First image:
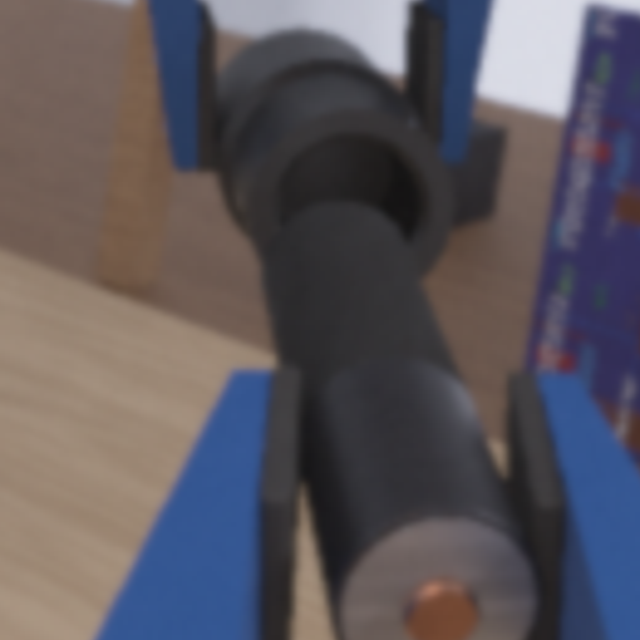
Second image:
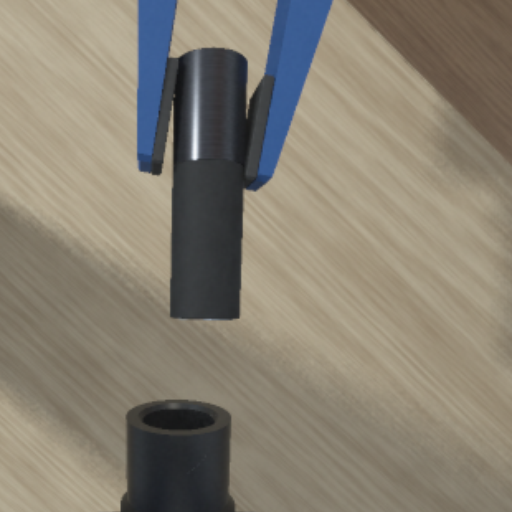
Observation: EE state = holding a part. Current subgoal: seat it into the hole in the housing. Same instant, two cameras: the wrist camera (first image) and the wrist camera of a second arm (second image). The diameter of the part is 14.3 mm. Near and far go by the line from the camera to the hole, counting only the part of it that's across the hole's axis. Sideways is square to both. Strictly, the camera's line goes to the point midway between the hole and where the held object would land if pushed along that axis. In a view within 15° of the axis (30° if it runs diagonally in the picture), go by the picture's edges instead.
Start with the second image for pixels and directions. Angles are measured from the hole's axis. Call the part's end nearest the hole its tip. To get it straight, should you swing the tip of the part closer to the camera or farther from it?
farther
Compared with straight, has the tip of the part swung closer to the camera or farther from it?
closer
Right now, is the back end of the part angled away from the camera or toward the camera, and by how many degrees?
Away from the camera, 7.6 degrees
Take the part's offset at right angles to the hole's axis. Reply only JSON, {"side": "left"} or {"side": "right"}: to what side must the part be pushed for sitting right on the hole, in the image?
{"side": "left"}
